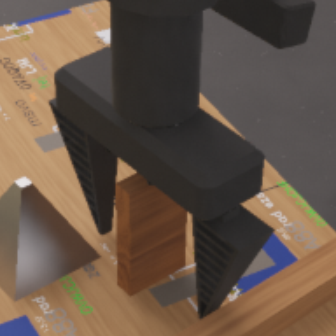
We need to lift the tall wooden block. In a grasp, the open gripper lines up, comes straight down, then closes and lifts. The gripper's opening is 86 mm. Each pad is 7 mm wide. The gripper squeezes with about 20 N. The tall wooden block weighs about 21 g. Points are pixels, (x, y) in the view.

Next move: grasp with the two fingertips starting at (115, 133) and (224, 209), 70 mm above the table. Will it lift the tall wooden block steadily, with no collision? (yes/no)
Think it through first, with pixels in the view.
Way in: clear.
The fingers overlap it by 4 mm from their tips.
Width at the pads: 12 mm
Once gripped, the pads press on it head-on.
Weight: about 21 g
Center of mass: (152, 227), 12 mm horizontally from the middle of where it's gripped
The pads can hold that.
Answer: yes
